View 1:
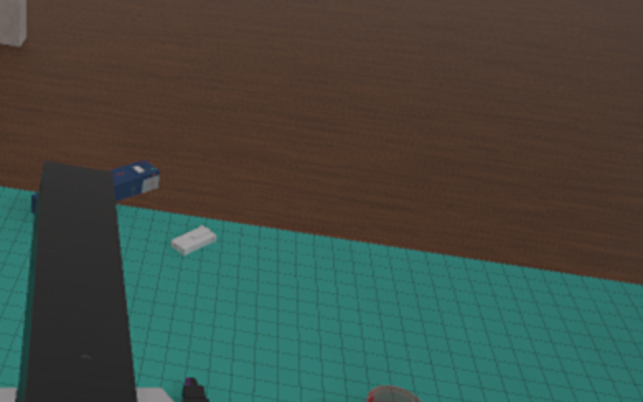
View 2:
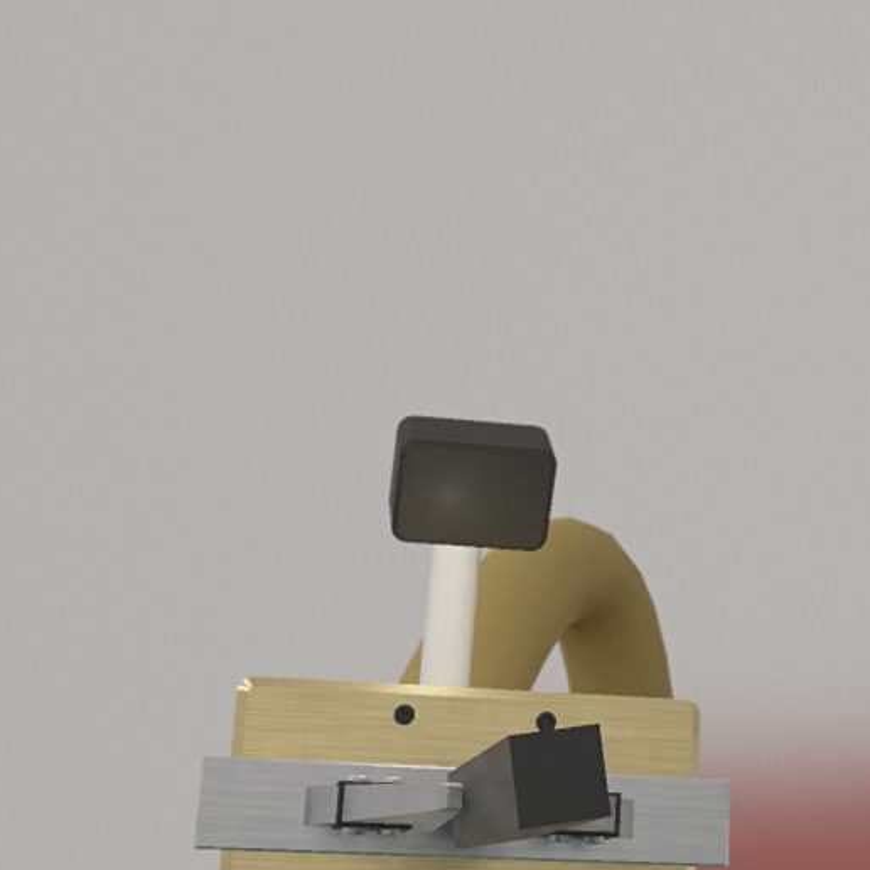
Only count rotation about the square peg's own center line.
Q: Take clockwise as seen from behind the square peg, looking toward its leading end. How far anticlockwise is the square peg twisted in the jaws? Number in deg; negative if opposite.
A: -10.3
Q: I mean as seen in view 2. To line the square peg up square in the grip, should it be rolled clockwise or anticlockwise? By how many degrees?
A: clockwise, 10.3 degrees
